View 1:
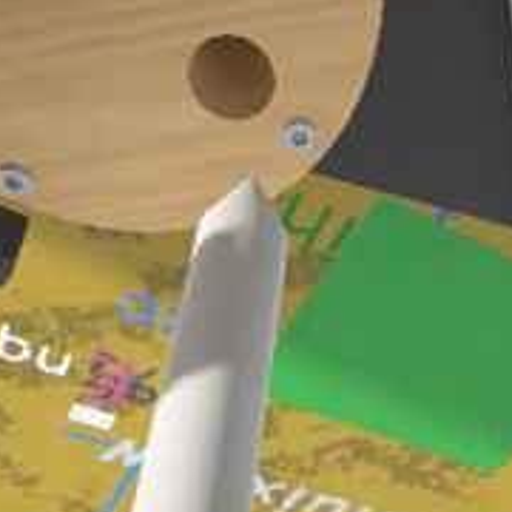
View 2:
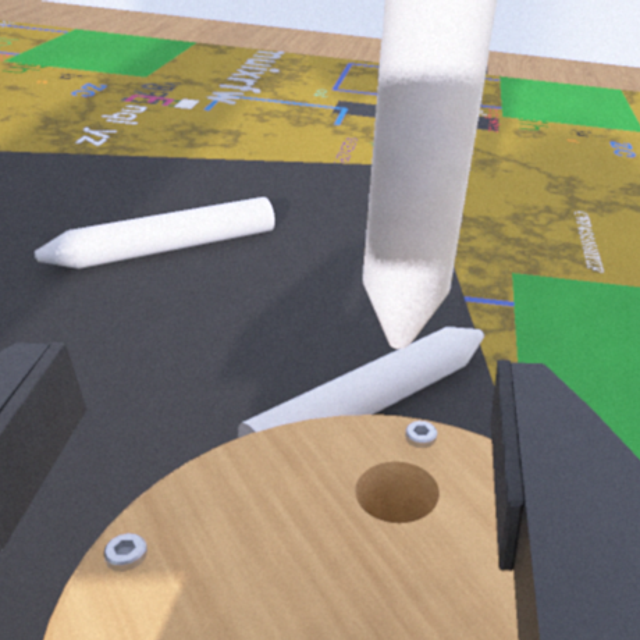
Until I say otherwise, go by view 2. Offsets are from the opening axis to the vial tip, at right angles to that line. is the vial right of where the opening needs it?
no
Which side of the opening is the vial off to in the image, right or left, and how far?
Left, 2 mm
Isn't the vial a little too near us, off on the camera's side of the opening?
No
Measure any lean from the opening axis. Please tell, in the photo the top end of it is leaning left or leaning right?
right
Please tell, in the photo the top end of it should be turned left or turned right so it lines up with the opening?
left
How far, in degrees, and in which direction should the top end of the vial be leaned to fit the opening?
2° to the left
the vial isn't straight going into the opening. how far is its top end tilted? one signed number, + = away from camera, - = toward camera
-4°
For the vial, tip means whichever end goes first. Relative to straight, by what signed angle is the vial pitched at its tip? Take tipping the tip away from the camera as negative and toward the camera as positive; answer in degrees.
-4°
